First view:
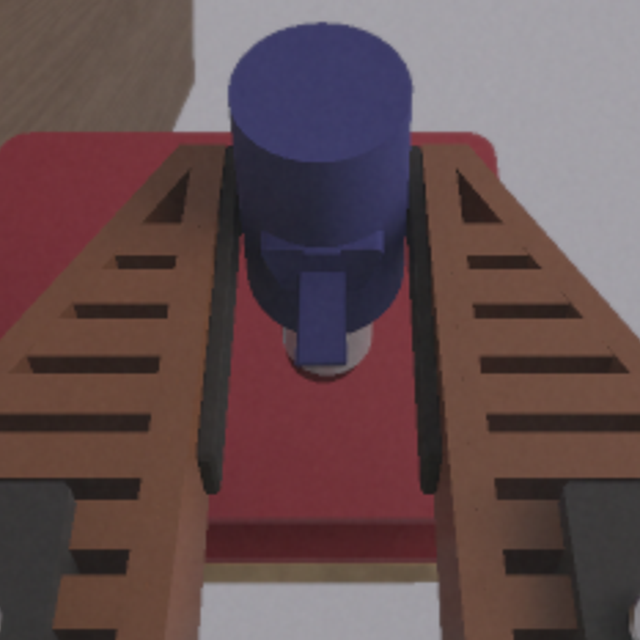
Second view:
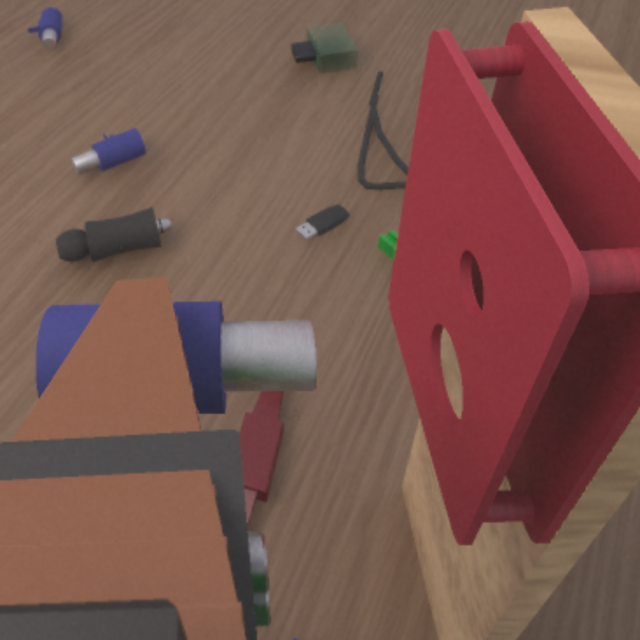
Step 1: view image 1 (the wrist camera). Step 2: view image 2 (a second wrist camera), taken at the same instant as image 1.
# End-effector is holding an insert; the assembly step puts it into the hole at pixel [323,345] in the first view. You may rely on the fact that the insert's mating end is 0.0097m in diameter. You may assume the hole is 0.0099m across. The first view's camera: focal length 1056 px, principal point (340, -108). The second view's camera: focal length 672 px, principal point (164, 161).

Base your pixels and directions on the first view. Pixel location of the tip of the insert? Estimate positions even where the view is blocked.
(327, 333)
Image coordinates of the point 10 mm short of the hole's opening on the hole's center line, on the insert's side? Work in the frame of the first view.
(322, 305)
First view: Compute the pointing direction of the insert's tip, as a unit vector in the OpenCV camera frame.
[0.01, 0.79, 0.61]
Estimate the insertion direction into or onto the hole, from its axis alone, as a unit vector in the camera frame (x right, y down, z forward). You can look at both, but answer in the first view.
[0.00, 0.77, 0.64]
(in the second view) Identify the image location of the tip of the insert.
(313, 354)
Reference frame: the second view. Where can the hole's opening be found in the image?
(471, 283)
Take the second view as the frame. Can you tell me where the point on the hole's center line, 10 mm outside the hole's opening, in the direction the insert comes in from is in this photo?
(403, 287)
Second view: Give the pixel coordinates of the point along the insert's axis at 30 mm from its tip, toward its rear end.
(106, 357)
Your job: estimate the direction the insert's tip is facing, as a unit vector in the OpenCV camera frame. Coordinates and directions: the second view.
[0.99, -0.05, -0.13]
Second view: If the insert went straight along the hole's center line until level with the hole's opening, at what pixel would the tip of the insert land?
(499, 345)
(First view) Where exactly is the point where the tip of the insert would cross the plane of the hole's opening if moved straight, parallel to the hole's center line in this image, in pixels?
(329, 437)
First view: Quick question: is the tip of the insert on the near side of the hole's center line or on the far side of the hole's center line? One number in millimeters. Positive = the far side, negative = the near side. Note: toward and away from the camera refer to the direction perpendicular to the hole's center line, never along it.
-11.6
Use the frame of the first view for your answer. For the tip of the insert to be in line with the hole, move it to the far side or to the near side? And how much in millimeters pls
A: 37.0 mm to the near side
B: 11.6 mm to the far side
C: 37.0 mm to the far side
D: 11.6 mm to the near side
B
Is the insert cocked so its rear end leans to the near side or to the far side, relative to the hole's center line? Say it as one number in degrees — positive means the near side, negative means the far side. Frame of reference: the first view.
-3
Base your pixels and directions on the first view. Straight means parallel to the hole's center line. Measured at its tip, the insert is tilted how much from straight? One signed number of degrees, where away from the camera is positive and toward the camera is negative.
-3°
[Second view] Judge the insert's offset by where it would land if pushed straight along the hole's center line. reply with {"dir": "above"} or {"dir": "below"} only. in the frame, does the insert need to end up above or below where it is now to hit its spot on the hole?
{"dir": "above"}
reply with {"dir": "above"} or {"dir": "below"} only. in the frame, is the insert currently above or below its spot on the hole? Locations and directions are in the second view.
{"dir": "below"}
